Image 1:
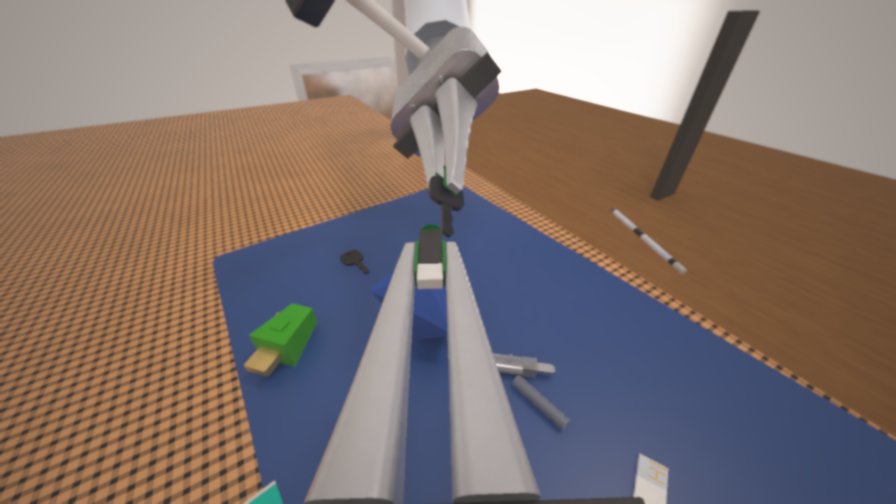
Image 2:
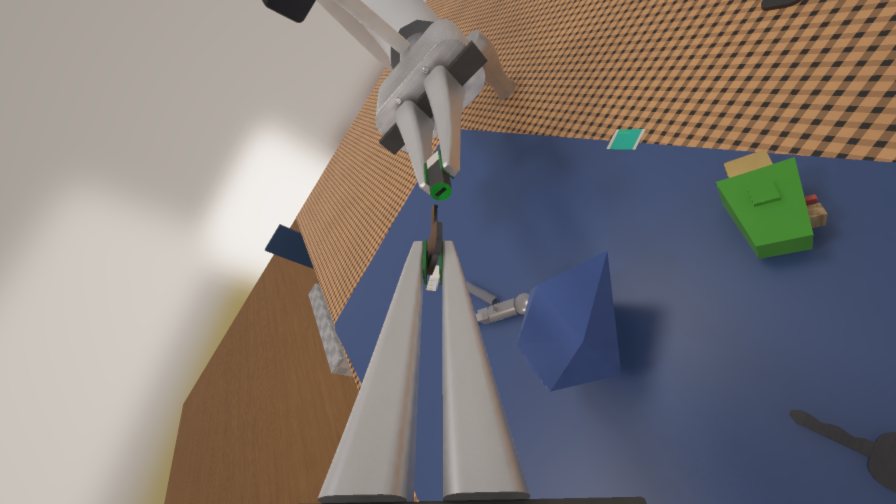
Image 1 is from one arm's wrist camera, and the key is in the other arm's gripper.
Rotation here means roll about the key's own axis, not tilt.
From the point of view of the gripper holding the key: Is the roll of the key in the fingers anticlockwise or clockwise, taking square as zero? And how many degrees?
16.6° clockwise
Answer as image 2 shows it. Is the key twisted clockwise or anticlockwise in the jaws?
Clockwise
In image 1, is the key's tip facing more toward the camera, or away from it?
Toward
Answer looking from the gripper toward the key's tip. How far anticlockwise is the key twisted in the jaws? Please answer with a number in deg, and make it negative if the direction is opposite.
-16.6
